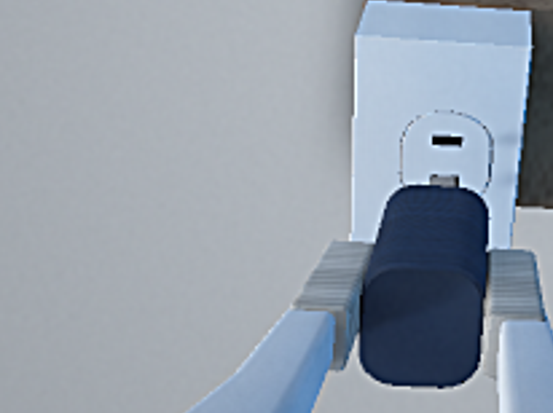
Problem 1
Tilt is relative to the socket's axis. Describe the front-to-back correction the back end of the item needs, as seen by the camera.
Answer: Leaning away from the camera
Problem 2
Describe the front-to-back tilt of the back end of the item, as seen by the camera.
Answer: Leaning toward the camera
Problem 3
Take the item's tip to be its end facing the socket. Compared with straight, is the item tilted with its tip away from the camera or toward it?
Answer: It's tilted with its tip away from the camera.
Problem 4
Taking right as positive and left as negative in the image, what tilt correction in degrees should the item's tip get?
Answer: -2°
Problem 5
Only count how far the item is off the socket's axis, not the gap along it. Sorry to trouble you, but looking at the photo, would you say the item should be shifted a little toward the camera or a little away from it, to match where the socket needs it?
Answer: toward
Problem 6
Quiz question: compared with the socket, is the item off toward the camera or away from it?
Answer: Away from it
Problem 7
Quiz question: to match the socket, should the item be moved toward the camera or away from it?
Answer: Toward it
